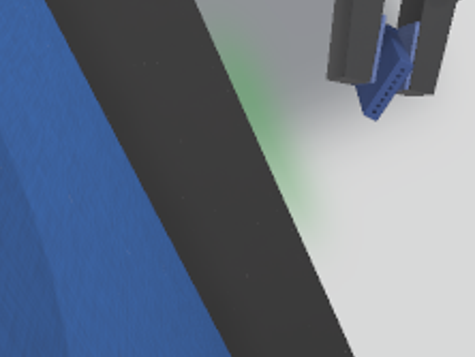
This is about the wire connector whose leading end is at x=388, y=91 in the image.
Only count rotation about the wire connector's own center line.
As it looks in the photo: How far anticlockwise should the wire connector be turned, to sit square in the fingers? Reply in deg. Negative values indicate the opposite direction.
16.1

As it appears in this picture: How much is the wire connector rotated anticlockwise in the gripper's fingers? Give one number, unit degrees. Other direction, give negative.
-16.1

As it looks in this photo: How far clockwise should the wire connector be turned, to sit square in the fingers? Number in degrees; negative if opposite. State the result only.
-16.1
